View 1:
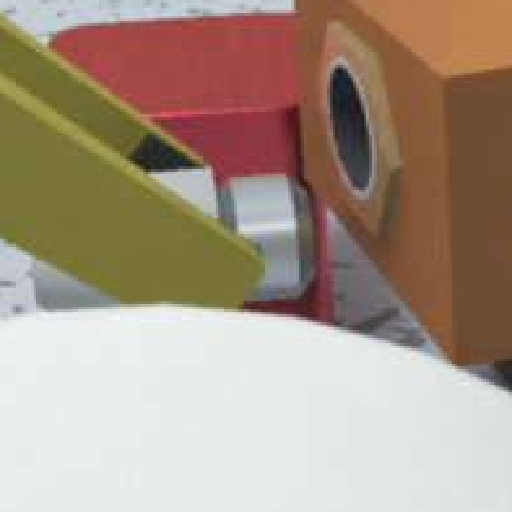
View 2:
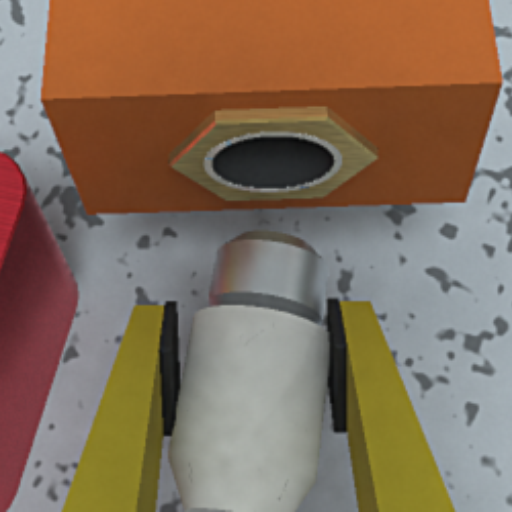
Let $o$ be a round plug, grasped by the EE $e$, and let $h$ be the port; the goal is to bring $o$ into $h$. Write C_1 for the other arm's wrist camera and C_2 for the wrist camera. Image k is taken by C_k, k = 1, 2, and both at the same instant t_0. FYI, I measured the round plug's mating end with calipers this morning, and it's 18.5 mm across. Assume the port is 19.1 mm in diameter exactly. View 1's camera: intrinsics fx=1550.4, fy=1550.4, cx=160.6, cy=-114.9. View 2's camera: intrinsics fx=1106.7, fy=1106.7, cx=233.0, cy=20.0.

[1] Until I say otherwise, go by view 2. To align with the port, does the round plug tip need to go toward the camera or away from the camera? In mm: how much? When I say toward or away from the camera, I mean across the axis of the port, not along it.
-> 15.9 mm toward
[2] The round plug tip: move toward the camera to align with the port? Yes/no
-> Yes
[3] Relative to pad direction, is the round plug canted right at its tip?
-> Yes
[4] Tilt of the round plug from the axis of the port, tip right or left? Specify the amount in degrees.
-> 10° right
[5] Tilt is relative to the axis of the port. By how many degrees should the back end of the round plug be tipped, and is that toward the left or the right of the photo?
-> 10°, toward the right.
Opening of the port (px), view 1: (349, 128)
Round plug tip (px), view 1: (308, 232)
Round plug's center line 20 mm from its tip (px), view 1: (177, 244)
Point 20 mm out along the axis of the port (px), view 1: (221, 149)
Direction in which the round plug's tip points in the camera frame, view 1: [1.00, -0.09, 0.03]
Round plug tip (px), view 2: (274, 246)
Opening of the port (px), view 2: (273, 163)
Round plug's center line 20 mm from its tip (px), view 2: (256, 368)
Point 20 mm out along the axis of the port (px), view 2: (277, 288)
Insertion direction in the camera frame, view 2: [-0.01, -0.84, 0.54]
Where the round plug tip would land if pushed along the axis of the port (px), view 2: (273, 204)
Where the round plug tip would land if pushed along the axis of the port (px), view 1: (354, 224)
